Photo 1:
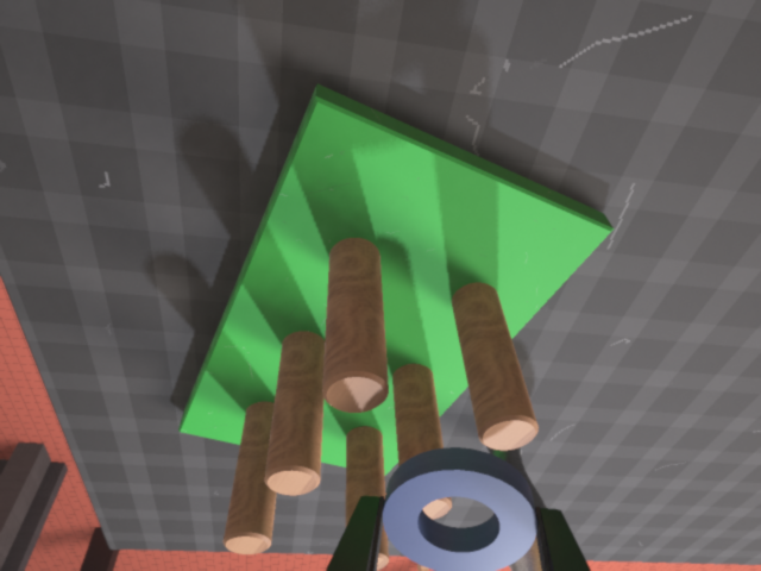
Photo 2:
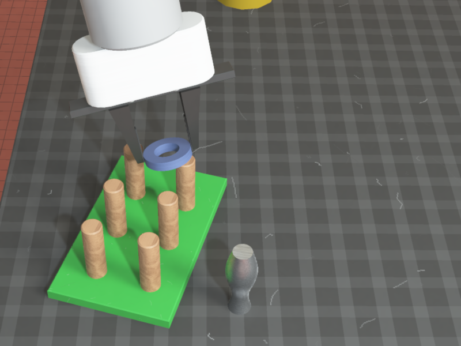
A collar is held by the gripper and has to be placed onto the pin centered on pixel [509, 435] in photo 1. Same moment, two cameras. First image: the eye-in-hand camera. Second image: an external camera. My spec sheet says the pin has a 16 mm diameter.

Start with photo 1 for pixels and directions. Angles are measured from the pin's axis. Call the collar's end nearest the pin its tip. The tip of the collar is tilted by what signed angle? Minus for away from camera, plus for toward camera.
-15°
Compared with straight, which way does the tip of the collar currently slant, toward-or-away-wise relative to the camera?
Away from the camera
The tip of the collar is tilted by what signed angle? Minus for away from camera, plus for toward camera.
-15°
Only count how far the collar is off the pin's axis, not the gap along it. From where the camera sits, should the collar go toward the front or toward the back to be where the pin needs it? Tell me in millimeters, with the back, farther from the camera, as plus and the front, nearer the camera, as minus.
-6 mm
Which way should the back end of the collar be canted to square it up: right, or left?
It should be canted right.
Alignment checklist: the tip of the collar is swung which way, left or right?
right
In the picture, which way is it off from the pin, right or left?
left
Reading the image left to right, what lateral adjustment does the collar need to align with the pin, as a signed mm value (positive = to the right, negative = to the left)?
+16 mm
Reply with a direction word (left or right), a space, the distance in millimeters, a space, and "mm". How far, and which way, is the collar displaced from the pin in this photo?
left 16 mm
